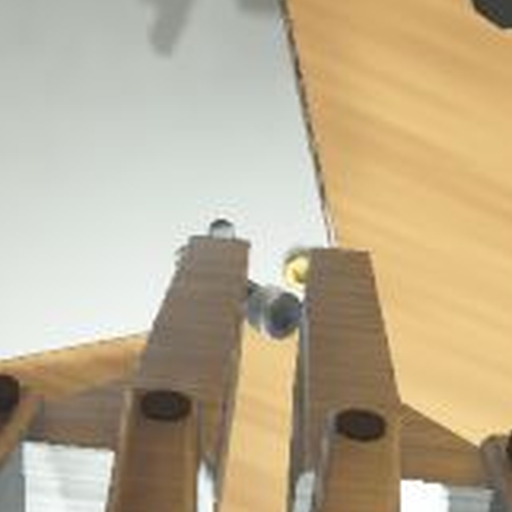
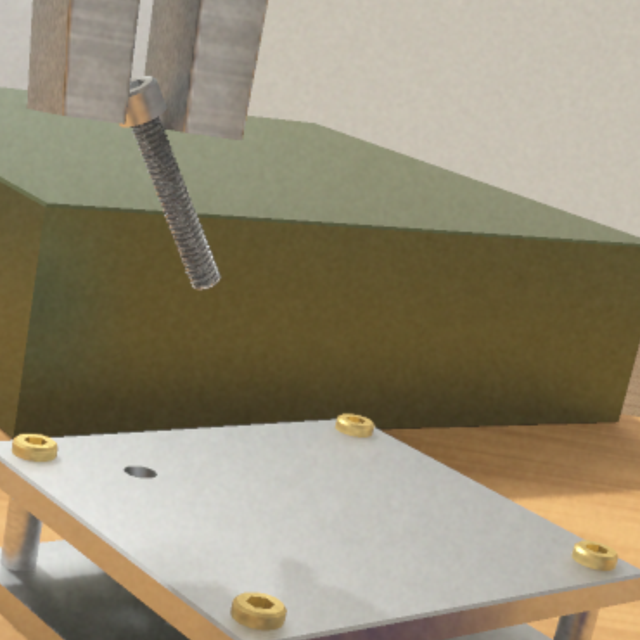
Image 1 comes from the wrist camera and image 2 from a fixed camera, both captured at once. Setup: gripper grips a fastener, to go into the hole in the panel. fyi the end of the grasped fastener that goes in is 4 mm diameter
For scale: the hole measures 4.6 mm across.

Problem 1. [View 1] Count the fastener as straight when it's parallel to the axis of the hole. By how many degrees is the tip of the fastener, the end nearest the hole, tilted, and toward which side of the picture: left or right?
30° to the left
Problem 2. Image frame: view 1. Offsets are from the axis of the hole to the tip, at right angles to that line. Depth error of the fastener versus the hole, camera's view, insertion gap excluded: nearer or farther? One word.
nearer
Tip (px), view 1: (185,257)
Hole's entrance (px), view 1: (221,233)
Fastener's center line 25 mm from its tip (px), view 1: (273,311)
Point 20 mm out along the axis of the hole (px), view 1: (211,269)
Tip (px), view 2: (206,282)
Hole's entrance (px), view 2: (140,472)
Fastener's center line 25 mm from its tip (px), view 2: (138,103)
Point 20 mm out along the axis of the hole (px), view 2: (163,331)
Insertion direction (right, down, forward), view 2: [-0.18, 0.94, 0.30]
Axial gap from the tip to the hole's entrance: 28 mm
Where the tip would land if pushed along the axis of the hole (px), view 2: (171,483)
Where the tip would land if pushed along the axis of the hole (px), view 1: (203,208)
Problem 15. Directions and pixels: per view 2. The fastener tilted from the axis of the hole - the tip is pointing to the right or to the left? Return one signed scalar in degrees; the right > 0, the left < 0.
28
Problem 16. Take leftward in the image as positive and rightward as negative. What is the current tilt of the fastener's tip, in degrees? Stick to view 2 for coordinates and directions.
-28°
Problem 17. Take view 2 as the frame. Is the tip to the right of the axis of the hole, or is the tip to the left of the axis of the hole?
Right
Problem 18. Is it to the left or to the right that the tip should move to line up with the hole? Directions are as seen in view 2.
Left
